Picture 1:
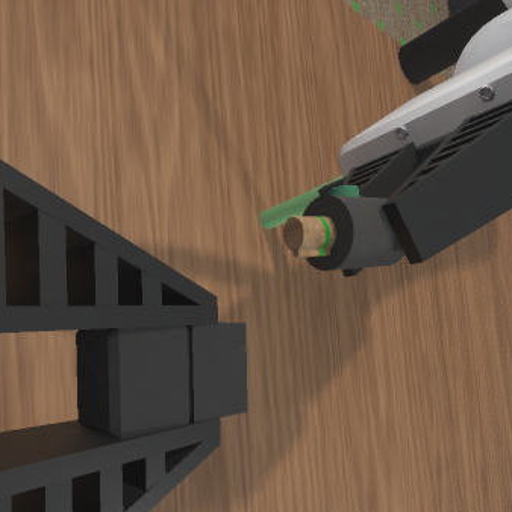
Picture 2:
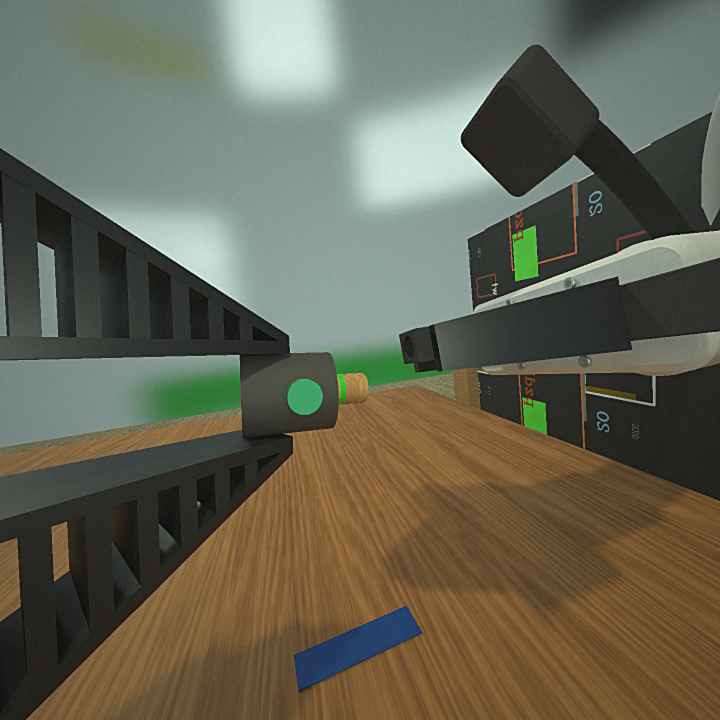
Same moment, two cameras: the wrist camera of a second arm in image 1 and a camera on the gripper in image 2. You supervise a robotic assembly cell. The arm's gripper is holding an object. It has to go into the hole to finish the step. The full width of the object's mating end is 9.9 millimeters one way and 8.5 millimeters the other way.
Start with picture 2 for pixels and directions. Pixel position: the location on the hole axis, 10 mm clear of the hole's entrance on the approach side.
(384, 351)

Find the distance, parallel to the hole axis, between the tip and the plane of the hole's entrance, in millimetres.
28.1 mm

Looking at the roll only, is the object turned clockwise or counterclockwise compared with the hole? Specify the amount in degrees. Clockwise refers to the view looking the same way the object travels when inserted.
clockwise, 4 deg

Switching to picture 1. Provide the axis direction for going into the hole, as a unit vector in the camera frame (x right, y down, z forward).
[-0.65, 0.02, -0.76]

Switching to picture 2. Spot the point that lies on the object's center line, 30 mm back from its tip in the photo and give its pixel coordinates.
(253, 395)

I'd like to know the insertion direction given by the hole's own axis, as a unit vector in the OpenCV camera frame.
[0.95, -0.17, 0.25]

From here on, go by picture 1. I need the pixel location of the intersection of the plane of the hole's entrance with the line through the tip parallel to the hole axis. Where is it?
(191, 218)

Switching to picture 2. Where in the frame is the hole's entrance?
(408, 347)

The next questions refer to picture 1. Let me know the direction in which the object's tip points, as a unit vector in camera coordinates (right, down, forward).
[-0.74, 0.12, -0.66]

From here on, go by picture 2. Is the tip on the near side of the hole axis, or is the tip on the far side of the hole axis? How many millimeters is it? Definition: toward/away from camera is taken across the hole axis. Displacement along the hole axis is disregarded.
near side, 27.9 mm

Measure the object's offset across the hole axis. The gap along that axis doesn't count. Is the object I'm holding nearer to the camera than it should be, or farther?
It's nearer than it should be.

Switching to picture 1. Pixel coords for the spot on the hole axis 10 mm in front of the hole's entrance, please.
(266, 359)

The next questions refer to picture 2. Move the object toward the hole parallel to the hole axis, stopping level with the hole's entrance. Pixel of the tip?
(449, 370)

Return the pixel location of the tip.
(363, 387)

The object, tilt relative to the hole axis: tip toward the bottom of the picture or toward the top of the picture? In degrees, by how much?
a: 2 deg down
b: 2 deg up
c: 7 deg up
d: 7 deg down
d

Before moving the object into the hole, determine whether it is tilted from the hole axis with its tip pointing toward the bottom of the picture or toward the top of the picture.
down

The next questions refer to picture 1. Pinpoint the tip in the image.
(293, 234)

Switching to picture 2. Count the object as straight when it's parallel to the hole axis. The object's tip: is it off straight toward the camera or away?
Away, by 6°.

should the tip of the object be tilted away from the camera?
no

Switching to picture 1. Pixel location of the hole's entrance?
(225, 364)

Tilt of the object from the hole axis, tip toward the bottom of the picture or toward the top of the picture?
down

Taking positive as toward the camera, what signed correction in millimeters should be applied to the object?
+11.4 mm
